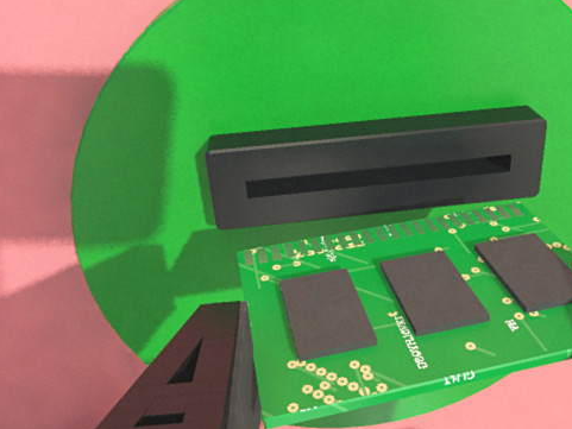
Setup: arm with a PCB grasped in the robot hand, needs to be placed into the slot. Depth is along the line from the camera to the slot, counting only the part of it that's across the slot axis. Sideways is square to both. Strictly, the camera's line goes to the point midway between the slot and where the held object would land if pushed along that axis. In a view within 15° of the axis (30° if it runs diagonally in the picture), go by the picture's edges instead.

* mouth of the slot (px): (380, 176)
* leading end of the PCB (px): (384, 229)
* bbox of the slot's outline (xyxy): [245, 154, 511, 198]
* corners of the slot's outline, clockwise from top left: (245, 181), (511, 154), (510, 171), (247, 198)
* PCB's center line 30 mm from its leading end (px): (470, 375)
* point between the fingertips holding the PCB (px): (448, 336)
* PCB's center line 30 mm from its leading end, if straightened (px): (439, 381)
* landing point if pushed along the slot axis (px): (367, 184)
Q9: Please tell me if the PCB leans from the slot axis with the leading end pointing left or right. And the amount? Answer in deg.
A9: left, 6.5°
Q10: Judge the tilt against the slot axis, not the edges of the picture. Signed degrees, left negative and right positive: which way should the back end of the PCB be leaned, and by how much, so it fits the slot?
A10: -6.5°
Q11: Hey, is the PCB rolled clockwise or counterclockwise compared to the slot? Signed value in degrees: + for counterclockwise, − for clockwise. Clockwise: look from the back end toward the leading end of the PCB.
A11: 0.0
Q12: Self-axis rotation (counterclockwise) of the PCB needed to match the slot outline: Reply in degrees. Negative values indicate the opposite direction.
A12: 0.0
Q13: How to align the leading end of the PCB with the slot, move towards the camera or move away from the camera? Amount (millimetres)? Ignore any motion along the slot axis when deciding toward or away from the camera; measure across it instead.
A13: towards, 0.6 mm
